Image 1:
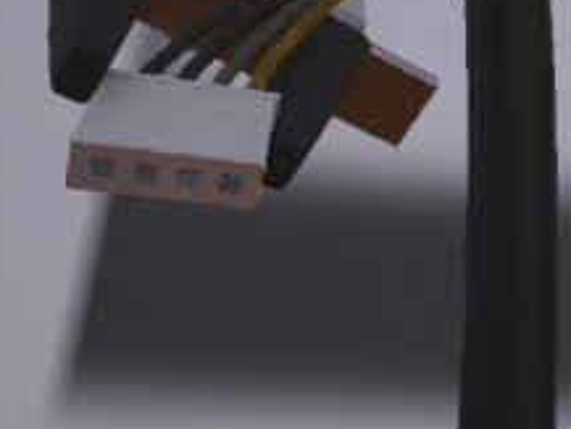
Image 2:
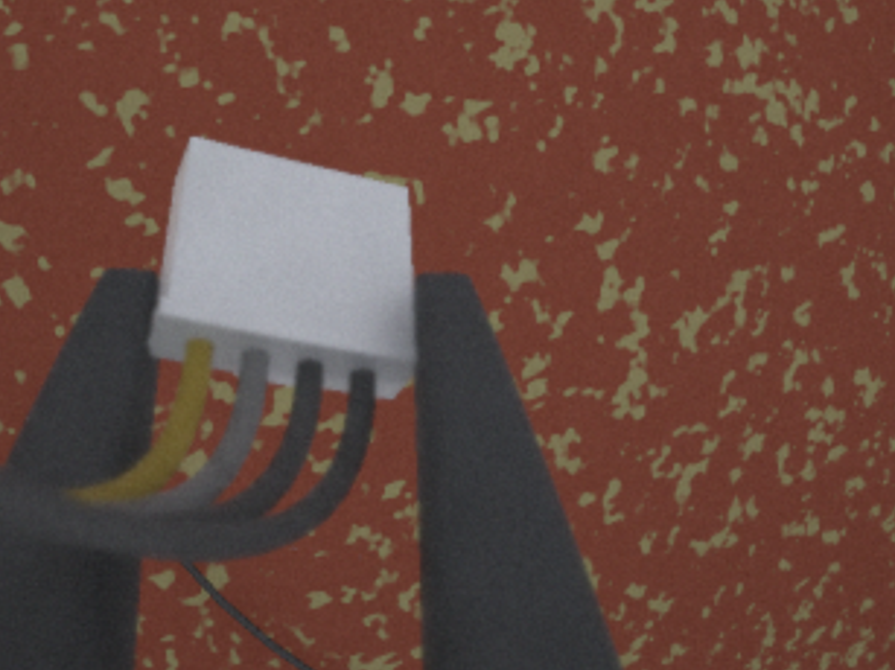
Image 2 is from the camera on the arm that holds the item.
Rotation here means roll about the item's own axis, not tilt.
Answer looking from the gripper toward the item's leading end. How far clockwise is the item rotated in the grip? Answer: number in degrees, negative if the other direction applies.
19.9
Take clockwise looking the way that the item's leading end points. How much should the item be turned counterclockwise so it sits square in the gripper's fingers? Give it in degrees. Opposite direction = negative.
19.9
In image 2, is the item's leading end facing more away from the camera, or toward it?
away
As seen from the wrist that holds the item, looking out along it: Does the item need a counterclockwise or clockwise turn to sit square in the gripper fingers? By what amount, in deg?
counterclockwise, 19.9°
